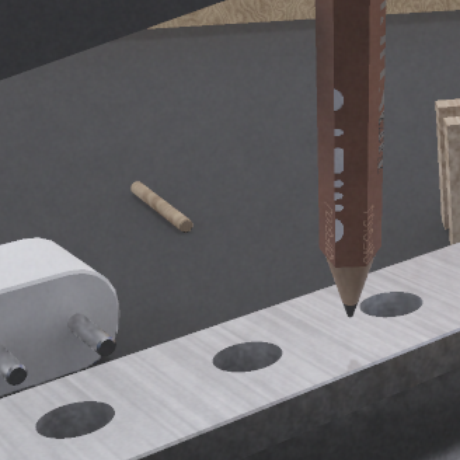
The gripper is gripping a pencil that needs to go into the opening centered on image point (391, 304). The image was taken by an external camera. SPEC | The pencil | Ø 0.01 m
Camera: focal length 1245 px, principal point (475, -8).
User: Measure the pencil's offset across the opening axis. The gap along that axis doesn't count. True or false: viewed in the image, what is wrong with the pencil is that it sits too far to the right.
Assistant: False

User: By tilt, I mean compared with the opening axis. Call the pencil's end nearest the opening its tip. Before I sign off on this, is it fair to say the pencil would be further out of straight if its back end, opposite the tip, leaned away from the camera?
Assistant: No

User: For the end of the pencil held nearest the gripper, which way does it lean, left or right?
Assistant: right

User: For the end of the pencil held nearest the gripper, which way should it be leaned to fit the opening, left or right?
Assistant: left

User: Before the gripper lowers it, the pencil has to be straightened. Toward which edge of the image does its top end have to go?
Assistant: Left

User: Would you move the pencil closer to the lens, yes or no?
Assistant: No

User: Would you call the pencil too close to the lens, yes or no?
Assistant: Yes
